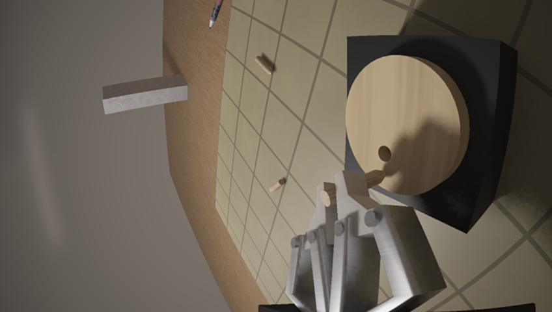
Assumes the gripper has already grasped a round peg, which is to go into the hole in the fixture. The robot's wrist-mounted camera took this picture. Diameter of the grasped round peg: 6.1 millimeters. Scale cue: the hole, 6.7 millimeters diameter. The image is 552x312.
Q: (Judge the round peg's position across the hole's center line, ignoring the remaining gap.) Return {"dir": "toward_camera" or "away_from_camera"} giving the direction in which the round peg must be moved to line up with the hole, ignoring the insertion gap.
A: {"dir": "toward_camera"}

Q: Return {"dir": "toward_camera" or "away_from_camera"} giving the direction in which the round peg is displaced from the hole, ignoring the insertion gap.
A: {"dir": "away_from_camera"}

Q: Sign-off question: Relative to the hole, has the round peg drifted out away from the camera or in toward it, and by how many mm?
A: Out away from the camera, 4.1 mm

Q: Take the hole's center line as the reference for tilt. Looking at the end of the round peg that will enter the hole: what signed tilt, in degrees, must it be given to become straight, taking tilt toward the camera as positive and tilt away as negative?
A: -8°

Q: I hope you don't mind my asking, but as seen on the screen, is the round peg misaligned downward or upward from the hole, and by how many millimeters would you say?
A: Downward, 7.4 mm

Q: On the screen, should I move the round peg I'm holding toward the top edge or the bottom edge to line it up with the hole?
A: top
